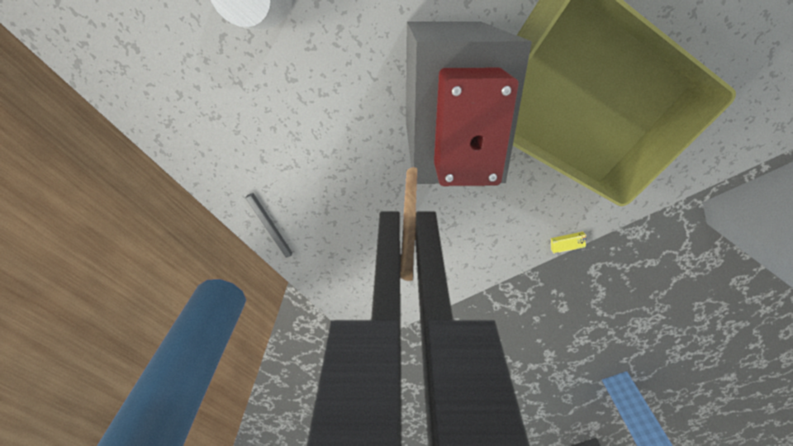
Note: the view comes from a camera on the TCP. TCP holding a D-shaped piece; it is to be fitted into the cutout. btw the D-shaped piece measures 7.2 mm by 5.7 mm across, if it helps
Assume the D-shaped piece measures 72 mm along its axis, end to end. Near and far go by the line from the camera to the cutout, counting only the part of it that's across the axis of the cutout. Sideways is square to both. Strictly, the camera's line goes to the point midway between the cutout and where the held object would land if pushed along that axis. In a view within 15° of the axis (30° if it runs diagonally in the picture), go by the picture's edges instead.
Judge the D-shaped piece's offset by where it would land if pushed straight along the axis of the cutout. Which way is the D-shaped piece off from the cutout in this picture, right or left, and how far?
Left, 37.0 mm

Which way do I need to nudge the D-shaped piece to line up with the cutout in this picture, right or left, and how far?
Right, 37.0 mm

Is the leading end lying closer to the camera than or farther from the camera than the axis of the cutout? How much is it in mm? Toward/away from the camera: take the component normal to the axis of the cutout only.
Farther, 2.3 mm

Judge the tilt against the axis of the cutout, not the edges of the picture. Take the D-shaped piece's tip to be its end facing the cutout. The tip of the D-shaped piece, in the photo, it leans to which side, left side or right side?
right

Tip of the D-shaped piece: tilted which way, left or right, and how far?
7° to the right

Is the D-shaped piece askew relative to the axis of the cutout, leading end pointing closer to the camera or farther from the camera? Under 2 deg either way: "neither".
Closer

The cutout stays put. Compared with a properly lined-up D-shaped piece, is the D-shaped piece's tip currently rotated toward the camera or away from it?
The tip is rotated 7° toward the camera.
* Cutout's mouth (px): (477, 143)
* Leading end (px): (413, 172)
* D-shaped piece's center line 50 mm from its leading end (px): (410, 236)
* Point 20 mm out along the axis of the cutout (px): (486, 158)
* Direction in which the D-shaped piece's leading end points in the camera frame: [0.06, -0.68, 0.73]
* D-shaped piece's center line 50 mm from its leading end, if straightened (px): (419, 222)
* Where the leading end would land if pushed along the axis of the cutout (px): (412, 170)
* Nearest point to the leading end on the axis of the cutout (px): (479, 145)
